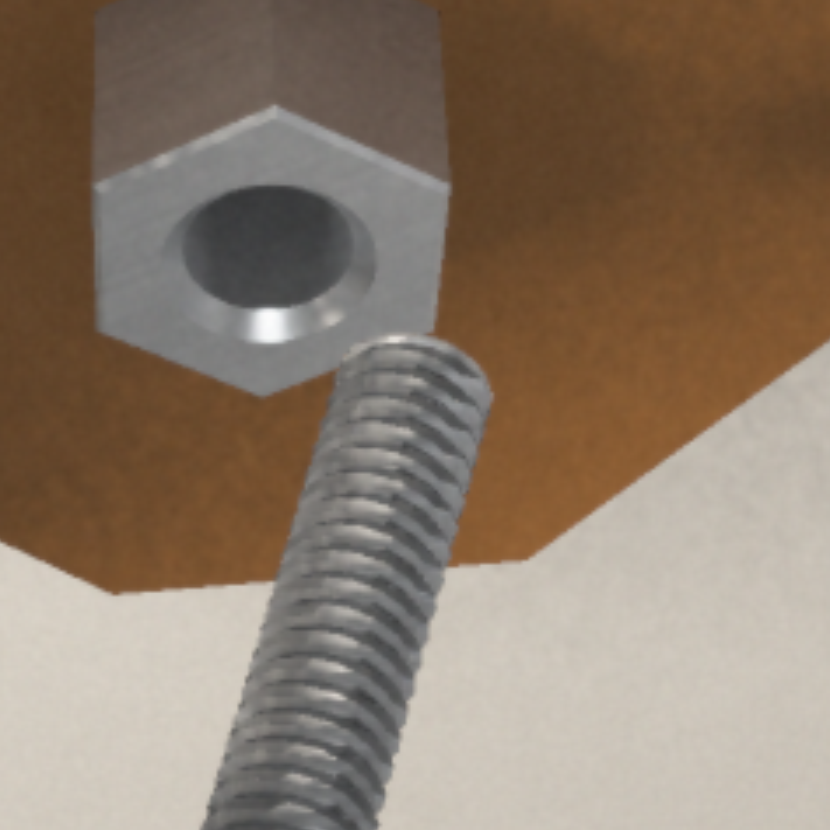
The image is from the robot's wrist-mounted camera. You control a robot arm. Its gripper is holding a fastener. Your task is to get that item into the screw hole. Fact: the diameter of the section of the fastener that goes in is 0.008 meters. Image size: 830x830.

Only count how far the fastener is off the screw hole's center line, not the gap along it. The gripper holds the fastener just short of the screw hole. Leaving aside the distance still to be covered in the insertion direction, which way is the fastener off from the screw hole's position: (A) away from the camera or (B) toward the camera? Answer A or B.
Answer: B

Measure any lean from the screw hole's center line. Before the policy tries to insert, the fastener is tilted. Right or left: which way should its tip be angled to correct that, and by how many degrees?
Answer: Left, 15 degrees

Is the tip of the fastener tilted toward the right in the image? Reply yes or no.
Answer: yes

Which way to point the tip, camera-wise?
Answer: Away from the camera.

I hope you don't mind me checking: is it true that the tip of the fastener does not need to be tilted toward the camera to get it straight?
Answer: Yes

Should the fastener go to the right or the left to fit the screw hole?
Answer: It should go to the left.
